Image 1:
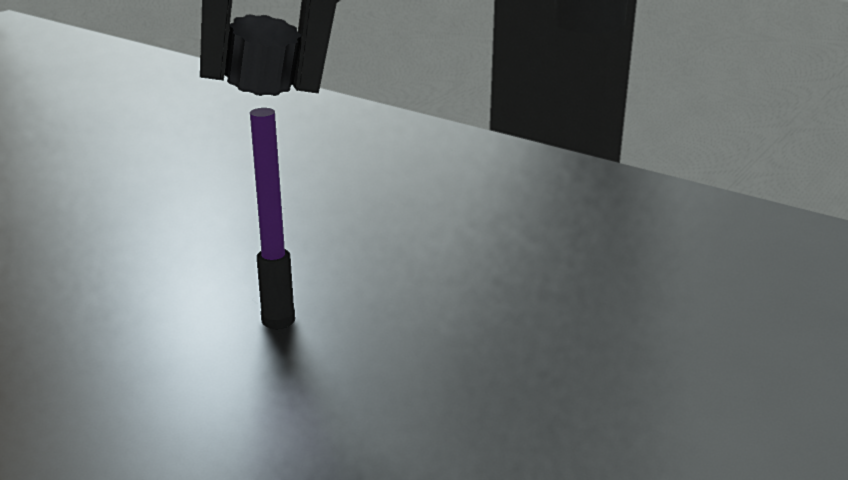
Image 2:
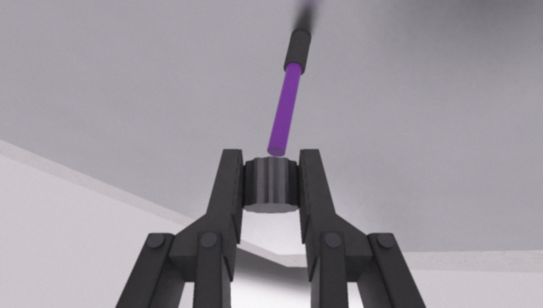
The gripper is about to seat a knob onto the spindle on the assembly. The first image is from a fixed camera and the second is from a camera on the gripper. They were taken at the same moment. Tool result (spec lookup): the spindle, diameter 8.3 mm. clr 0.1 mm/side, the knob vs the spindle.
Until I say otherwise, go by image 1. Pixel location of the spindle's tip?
(262, 112)

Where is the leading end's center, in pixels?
(259, 78)

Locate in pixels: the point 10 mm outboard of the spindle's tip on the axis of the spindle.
(260, 83)

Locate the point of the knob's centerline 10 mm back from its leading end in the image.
(262, 51)

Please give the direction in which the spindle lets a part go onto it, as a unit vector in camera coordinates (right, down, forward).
[0.00, 0.88, 0.47]

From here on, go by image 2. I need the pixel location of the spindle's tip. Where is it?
(276, 151)

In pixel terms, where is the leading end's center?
(271, 166)

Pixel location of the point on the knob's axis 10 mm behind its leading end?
(271, 189)

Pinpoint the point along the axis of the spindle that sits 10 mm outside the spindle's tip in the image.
(271, 171)

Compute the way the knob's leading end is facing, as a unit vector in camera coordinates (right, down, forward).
[0.00, -0.93, 0.37]

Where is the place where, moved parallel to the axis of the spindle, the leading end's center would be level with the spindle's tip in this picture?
(275, 146)

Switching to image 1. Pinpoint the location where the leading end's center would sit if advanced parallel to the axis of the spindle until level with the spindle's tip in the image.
(261, 107)

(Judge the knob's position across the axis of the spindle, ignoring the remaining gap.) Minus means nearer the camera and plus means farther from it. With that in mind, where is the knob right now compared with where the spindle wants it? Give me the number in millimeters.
+5 mm

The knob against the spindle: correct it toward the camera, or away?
toward the camera

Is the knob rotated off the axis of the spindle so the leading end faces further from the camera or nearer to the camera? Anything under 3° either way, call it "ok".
Further

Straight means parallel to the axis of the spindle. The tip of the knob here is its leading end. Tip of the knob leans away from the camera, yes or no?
Yes

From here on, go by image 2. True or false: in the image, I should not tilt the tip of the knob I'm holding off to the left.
True
